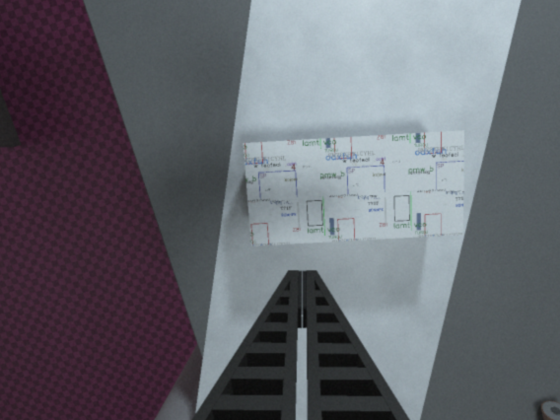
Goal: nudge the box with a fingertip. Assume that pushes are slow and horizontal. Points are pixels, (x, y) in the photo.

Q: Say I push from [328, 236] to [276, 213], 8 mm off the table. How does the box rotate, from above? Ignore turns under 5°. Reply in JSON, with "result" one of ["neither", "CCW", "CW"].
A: {"result": "CW"}
